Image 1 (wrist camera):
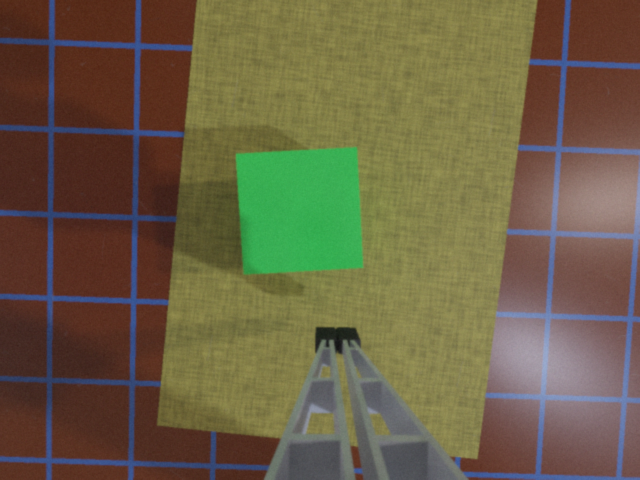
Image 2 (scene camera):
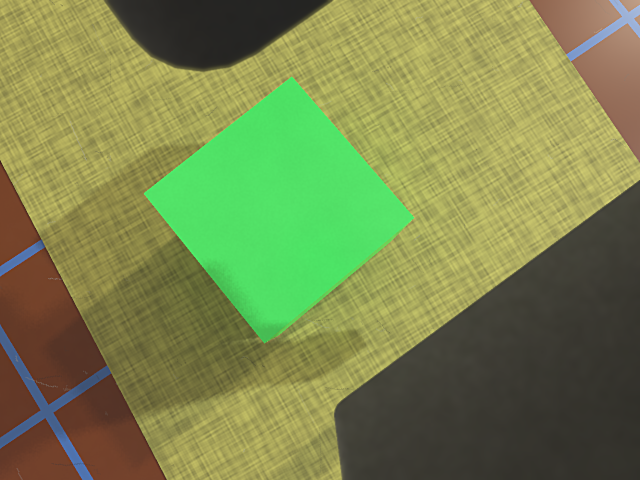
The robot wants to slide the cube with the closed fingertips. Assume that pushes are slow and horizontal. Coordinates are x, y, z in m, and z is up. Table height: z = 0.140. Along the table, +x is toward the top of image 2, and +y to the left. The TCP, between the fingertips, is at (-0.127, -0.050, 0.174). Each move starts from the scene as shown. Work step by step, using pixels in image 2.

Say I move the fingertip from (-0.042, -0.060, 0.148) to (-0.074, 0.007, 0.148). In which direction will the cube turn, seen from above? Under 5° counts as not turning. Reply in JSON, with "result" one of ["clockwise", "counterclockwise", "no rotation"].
Center of mass: (284, 221)
Path: (452, 114) to (274, 198)
Looking along the push, its line passes 0.013 m right of the center of mass.
Pushing on the right turns it counterclockwise.
Answer: {"result": "counterclockwise"}

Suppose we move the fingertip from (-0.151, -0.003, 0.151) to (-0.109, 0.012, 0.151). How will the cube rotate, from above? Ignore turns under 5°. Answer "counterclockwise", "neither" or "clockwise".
Center of mass: (284, 221)
Path: (300, 413) to (260, 291)
Looking along the push, its line passes 0.017 m left of the center of mass.
Pushing on the left turns it clockwise.
Answer: clockwise

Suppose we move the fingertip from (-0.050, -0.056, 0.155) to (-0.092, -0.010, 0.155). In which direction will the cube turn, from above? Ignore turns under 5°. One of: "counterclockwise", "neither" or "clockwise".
Center of mass: (284, 221)
Path: (446, 129) to (319, 243)
Looking along the push, its line passes 0.012 m left of the center of mass.
Pushing on the left turns it clockwise.
Answer: clockwise

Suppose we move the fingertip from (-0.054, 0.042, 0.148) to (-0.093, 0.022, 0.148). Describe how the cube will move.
Center of mass: (284, 221)
Path: (183, 147) to (233, 250)
Looking along the push, its line passes 0.021 m right of the center of mass.
Pushing on the right turns it counterclockwise.
Answer: It slides, and turns counterclockwise by about 20° (seen from above).

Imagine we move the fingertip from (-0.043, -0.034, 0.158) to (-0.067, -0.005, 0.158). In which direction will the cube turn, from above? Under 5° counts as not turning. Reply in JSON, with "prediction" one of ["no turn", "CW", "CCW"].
Center of mass: (284, 221)
Path: (386, 108) to (306, 173)
Looking along the push, its line passes 0.010 m right of the center of mass.
Pushing on the right turns it counterclockwise.
Answer: {"prediction": "CCW"}
